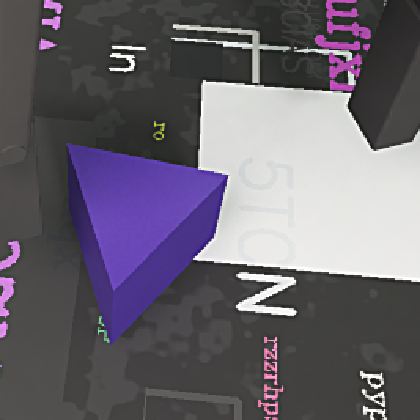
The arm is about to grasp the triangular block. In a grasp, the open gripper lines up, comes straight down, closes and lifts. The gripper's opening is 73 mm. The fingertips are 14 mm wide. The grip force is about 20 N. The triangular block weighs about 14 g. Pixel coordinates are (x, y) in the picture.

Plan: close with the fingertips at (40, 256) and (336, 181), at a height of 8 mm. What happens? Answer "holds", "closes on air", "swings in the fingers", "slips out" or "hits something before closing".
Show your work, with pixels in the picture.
Way in: clear.
The fingers overlap it by 19 mm from their tips.
Width at the pads: 31 mm
Once gripped, the pads press on it head-on.
Weight: about 14 g
Center of mass: (133, 232), 6 mm horizontally from the middle of where it's gripped
The pads can hold that.
Answer: holds
